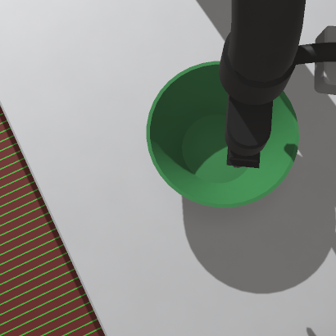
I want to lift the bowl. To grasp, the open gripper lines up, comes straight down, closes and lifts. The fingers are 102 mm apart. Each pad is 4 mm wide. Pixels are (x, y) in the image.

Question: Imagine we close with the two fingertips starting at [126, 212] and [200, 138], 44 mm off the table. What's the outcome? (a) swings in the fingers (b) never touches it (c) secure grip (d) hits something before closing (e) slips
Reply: a
